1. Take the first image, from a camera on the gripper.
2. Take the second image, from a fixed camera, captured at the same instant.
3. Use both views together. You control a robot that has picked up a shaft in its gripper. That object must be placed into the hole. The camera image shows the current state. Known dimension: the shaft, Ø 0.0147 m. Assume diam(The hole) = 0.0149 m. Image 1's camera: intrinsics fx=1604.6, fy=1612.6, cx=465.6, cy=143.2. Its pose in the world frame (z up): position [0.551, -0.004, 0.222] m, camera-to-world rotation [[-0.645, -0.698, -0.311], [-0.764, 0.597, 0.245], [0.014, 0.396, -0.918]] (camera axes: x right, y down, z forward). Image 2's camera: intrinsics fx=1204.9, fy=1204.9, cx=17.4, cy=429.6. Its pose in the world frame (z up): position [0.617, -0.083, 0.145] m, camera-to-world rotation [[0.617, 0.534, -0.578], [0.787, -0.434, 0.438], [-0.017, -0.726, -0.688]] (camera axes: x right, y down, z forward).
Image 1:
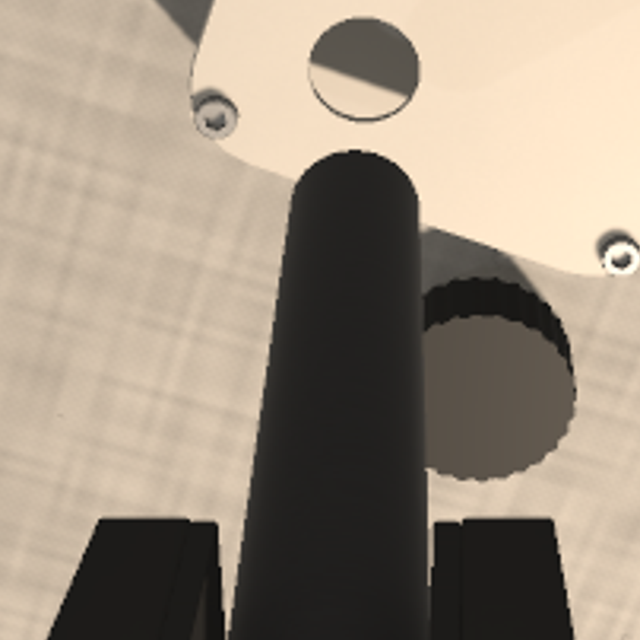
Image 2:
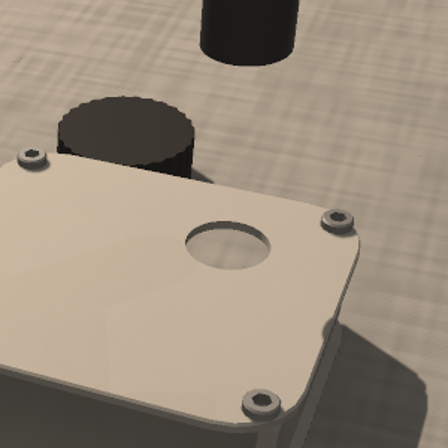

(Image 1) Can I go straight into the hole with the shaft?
Not yet. Shift the shaft 0.9 mm left and 3.2 mm to the near side. Then slide it straight in.
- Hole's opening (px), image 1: [364, 70]
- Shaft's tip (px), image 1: [355, 209]
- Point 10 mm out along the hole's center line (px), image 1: [360, 98]
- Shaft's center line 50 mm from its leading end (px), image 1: [340, 466]
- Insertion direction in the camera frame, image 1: [-0.01, -0.40, 0.92]
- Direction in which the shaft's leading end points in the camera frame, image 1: [-0.04, -0.40, 0.92]
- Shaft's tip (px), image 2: [246, 44]
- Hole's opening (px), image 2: [227, 244]
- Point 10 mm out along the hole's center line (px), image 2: [233, 195]
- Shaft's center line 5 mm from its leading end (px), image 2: [249, 14]
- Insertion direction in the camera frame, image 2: [0.02, 0.73, 0.69]
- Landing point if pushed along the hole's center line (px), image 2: [223, 234]
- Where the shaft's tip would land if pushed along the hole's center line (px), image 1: [368, 93]
